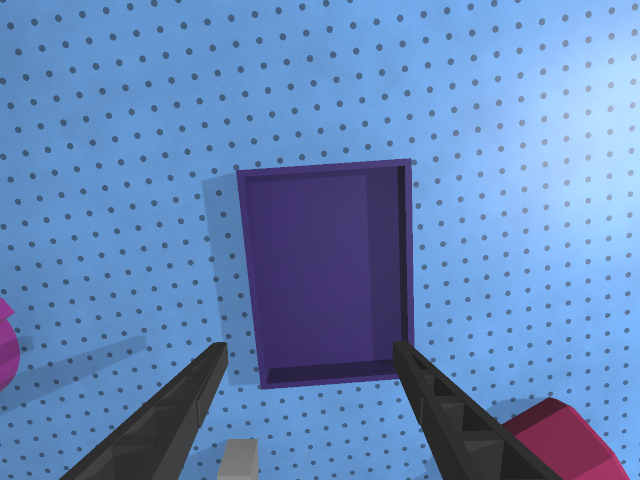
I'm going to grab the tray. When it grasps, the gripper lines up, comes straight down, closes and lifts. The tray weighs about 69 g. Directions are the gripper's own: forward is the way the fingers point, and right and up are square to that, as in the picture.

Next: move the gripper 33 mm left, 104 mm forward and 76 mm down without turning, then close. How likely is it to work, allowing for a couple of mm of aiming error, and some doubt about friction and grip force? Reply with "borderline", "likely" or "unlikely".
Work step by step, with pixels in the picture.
Open fingertips: [220, 376] and [306, 376]
Their height above the table: 8 mm
Way in: a finger hits the tray at [307, 385].
Answer: unlikely

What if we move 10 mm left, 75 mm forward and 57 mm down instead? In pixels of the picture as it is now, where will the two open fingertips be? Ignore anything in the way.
[244, 376] and [342, 375]

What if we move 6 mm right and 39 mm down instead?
[249, 447] and [404, 445]
